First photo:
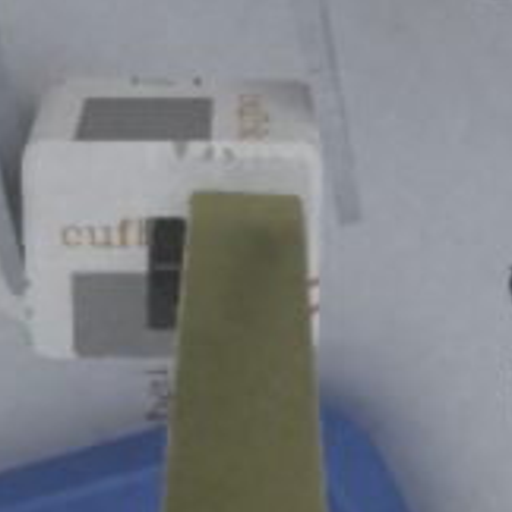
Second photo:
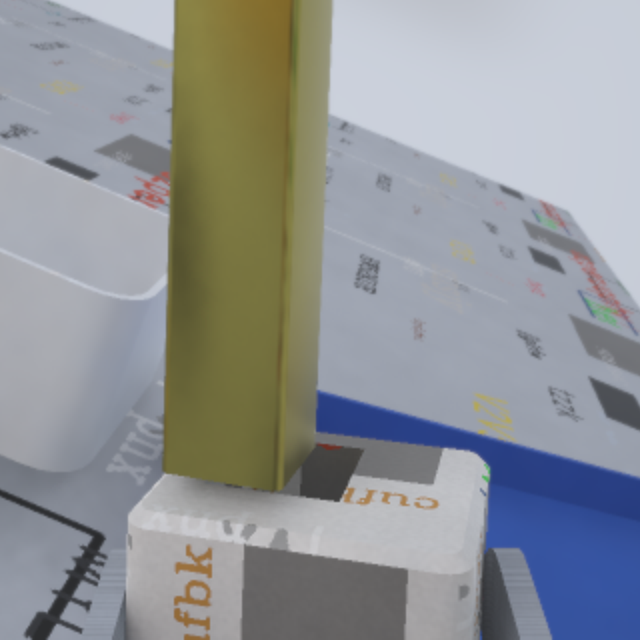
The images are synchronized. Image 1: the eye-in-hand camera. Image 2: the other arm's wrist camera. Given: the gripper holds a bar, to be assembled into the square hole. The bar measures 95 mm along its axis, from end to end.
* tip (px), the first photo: (243, 244)
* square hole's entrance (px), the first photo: (208, 274)
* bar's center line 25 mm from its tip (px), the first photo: (242, 335)
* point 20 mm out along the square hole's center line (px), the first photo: (204, 346)
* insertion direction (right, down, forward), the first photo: [-0.01, -0.28, 0.96]
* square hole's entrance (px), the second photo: (288, 465)
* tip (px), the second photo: (241, 457)
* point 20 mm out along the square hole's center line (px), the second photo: (294, 310)
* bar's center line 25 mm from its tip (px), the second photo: (247, 256)
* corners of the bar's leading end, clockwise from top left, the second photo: (158, 472), (206, 427), (317, 444), (280, 492)
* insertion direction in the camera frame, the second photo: [-0.04, 0.99, 0.10]
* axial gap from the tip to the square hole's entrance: 3 mm
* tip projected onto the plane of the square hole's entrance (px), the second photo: (240, 478)
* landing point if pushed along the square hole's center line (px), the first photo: (243, 236)
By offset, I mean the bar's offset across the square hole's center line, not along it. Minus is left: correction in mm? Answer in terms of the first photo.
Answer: -5 mm
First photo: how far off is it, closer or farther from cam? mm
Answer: closer, 6 mm
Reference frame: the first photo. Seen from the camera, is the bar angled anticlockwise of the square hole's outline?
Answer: No
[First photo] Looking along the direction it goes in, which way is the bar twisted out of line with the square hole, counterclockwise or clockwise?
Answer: It's twisted 3.2° clockwise out of line.
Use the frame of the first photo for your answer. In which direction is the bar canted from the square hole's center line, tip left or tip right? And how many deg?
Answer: 0.0°
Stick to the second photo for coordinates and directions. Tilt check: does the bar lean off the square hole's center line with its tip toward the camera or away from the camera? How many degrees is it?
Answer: 0.0°
